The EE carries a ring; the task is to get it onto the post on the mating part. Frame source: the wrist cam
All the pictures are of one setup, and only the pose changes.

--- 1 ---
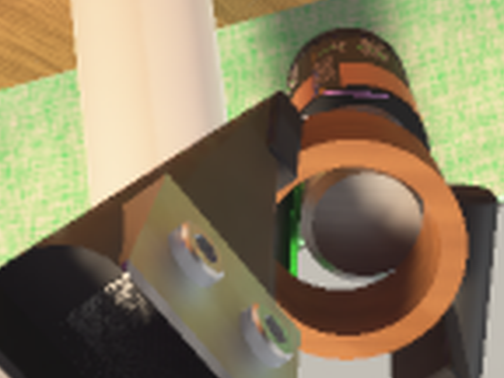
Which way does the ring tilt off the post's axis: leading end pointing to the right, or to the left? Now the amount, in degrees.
left, 3°
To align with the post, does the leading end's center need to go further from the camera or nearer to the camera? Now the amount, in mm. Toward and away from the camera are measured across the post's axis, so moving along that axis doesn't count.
further, 3.3 mm
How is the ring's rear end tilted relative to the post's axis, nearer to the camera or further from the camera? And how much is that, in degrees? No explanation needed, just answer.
nearer, 1°
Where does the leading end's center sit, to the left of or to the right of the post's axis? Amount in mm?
left, 4.0 mm
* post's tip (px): (367, 225)
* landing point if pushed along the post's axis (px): (341, 210)
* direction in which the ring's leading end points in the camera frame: [-0.08, -0.27, 0.96]
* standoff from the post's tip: 1.0 mm

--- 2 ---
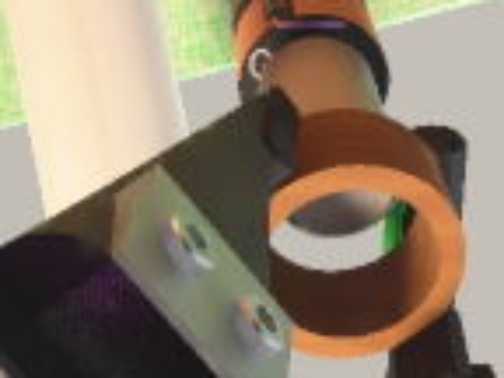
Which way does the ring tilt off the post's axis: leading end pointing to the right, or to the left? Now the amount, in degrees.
0°
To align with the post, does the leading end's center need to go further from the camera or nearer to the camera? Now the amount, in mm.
nearer, 2.9 mm
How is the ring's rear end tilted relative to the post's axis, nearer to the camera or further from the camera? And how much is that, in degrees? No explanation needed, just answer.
0°
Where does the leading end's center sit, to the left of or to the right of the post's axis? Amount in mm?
left, 0.7 mm
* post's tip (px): (338, 187)
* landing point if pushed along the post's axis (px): (337, 202)
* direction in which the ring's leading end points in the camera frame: [-0.12, -0.48, 0.87]
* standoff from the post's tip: 0.2 mm

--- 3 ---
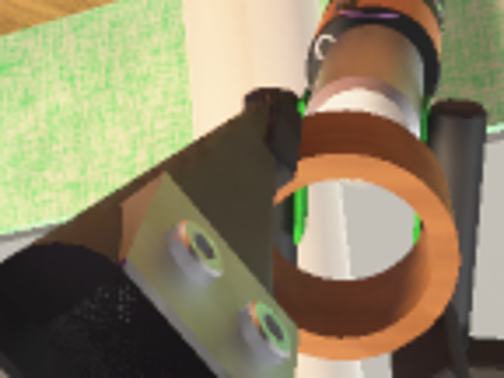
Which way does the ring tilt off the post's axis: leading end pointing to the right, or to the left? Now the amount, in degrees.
left, 4°
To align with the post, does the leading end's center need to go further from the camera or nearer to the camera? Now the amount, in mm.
nearer, 2.5 mm
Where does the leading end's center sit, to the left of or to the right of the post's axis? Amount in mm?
left, 0.2 mm
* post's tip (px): (359, 136)
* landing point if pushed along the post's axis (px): (356, 147)
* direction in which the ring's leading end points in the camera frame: [0.01, -0.39, 0.92]
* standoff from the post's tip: 27.6 mm

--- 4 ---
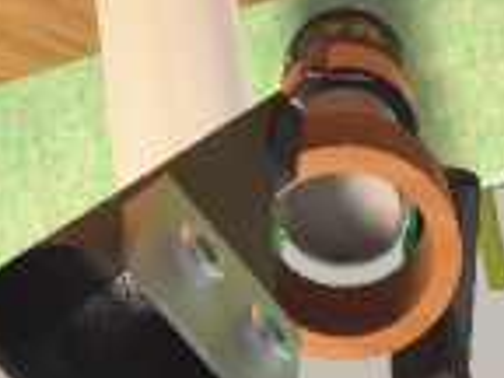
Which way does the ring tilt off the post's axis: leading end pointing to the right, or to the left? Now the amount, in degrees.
0°
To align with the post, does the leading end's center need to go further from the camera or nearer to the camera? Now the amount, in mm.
0.0 mm
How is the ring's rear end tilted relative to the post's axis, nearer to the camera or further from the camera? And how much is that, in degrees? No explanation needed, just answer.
0°
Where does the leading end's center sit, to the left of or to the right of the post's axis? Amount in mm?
0.0 mm
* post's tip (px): (344, 211)
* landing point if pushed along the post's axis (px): (344, 211)
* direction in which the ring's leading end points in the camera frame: [0.00, -0.32, 0.95]
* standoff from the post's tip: 0.1 mm

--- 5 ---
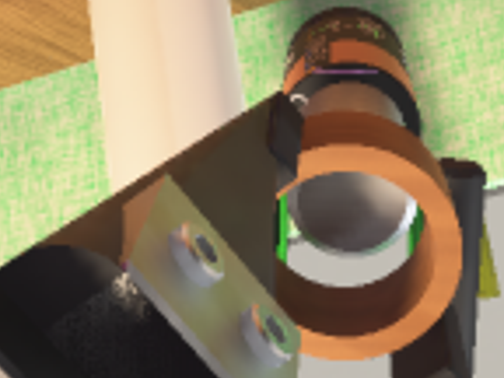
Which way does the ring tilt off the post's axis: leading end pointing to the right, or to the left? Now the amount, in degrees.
0°
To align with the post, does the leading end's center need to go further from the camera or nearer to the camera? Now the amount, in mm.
nearer, 0.6 mm
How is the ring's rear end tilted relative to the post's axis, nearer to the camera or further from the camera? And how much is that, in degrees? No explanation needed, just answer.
0°
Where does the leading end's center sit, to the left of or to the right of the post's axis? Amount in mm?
left, 1.5 mm
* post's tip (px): (352, 201)
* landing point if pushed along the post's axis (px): (343, 204)
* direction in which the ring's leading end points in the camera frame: [-0.01, -0.31, 0.95]
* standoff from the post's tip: 3.4 mm
